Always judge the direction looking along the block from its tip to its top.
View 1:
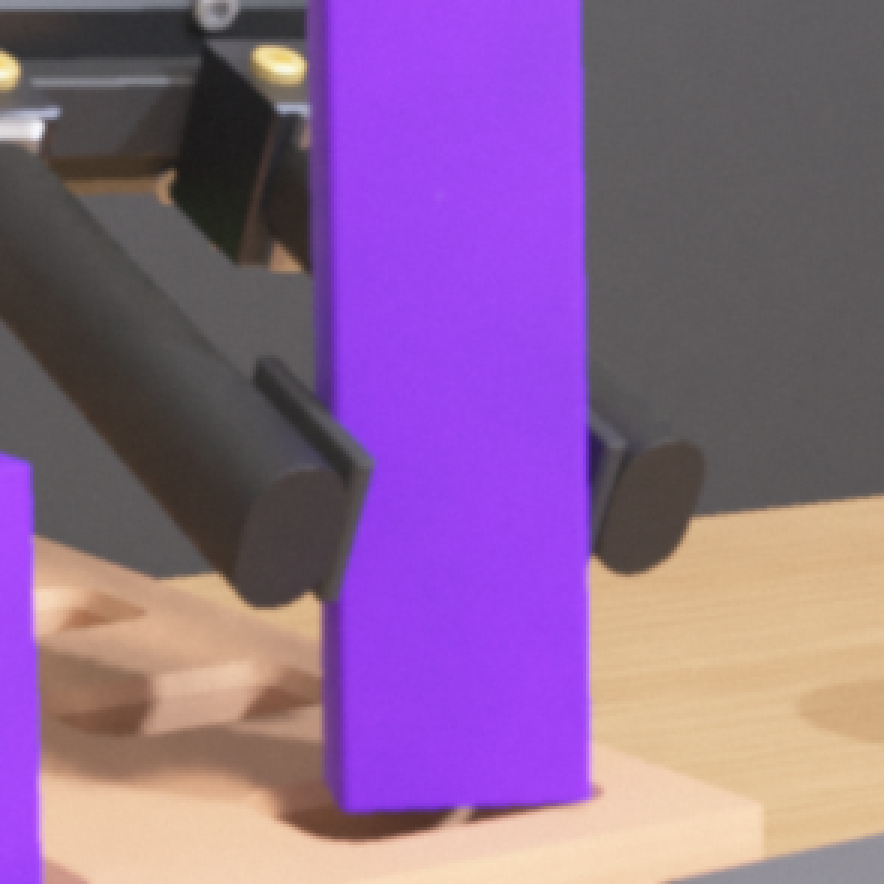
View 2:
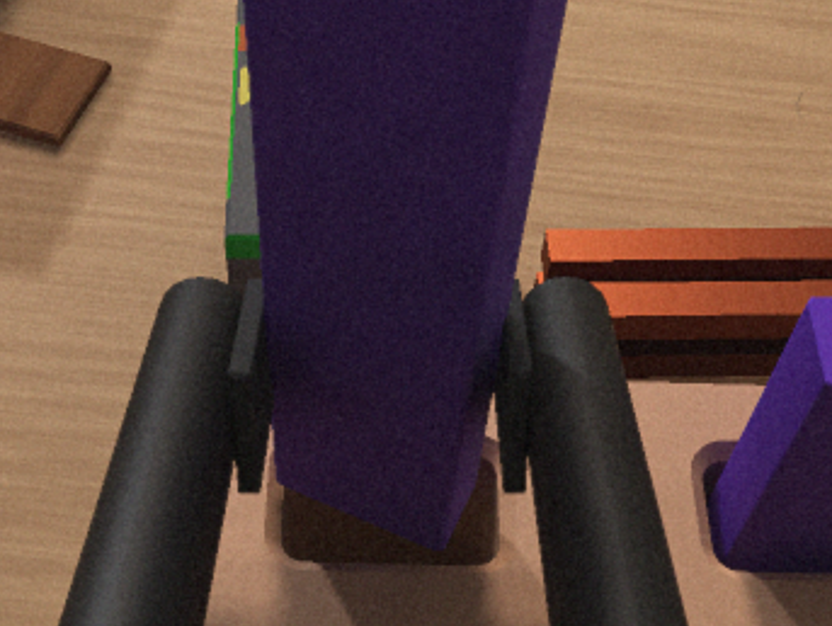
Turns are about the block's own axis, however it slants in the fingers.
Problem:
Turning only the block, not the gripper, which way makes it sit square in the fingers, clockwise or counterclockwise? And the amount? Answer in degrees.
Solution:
24 degrees clockwise
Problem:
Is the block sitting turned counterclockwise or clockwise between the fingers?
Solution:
Counterclockwise
